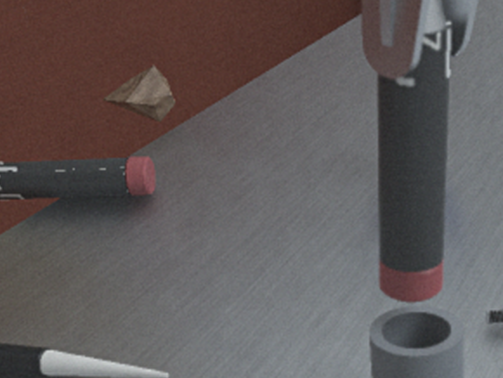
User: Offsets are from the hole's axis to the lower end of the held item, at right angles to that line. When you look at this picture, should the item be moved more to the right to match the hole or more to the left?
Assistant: right
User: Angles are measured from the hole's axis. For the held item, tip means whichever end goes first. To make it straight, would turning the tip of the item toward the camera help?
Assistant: Yes
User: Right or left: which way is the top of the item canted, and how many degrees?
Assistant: Right, 2 degrees
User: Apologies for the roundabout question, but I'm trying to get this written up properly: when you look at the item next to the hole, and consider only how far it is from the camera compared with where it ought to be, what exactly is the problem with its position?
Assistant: It's too far from the camera
